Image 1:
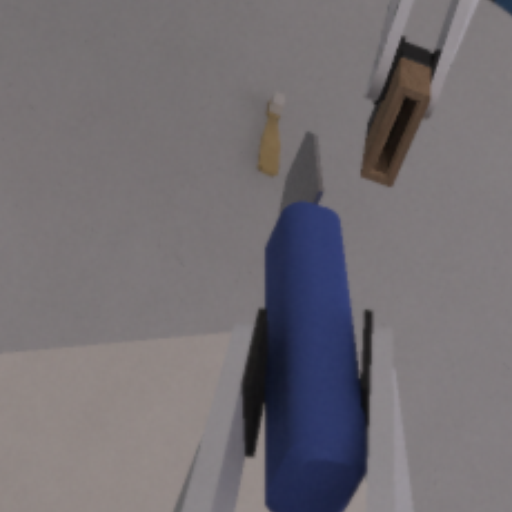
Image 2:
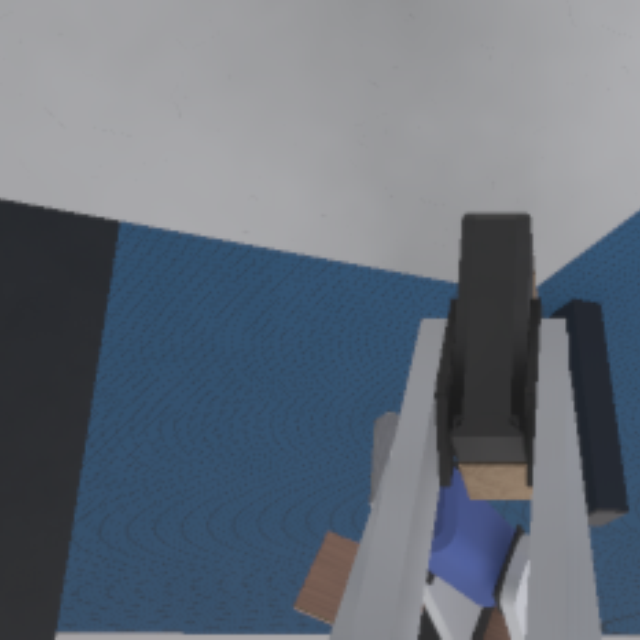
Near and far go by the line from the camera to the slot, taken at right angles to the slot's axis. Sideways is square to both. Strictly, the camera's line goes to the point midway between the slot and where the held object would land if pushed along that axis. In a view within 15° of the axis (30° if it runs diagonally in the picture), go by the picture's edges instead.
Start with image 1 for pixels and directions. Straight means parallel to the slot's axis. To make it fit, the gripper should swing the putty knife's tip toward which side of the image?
Right
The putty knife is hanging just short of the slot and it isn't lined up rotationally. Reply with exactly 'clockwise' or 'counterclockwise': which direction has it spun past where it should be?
clockwise
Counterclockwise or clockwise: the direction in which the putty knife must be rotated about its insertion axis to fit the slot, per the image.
counterclockwise
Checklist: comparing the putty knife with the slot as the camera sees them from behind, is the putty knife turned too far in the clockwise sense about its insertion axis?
Yes
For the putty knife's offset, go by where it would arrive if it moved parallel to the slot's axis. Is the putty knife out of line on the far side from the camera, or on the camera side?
On the camera side, 6.2 mm.
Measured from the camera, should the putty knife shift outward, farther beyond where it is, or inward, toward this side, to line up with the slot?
Outward
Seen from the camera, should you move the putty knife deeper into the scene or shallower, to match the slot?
Deeper
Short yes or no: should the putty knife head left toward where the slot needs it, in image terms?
No
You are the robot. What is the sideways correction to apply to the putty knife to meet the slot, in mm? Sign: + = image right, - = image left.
+22.9 mm
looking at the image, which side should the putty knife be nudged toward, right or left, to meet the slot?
right
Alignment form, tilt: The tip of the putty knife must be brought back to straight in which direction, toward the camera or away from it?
The tip must be brought back 2° away from the camera.
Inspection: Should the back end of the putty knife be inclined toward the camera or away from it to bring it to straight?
The back end should be inclined 2° toward the camera.
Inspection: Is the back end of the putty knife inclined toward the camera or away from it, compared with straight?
The back end is inclined 2° away from the camera.
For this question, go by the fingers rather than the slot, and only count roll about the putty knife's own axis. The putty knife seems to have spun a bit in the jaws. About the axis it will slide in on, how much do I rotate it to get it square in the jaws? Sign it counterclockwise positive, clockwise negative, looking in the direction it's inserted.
22°
